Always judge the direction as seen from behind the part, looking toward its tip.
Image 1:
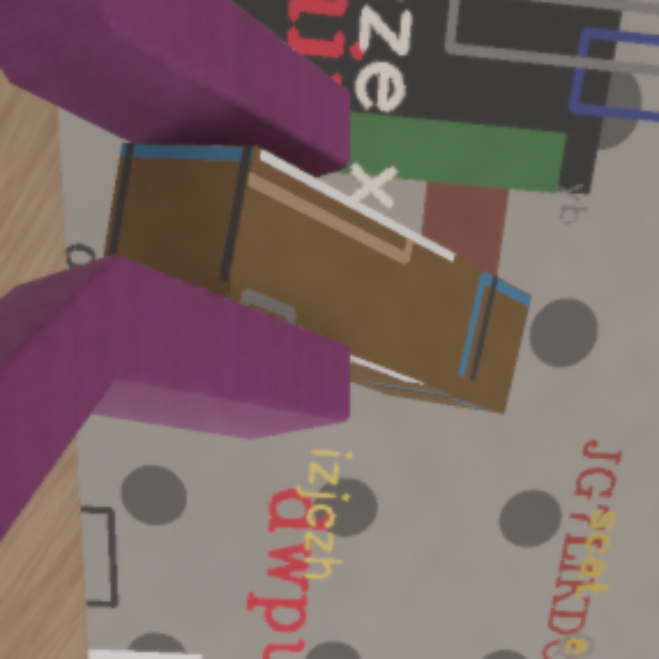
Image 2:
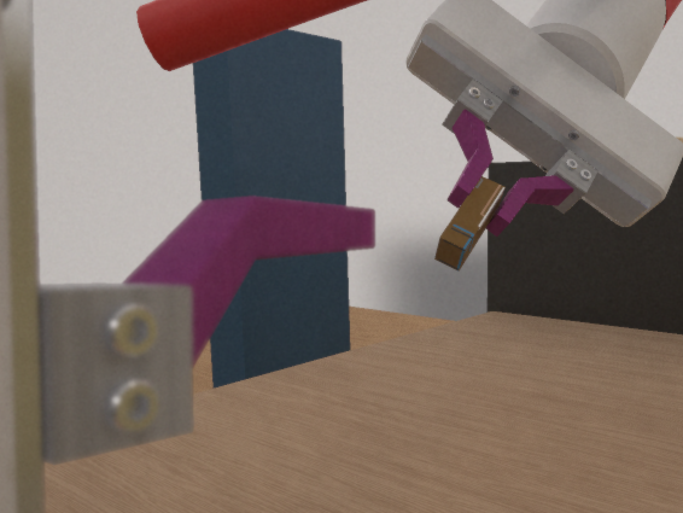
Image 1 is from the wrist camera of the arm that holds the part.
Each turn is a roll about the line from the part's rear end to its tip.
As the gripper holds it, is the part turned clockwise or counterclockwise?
Clockwise
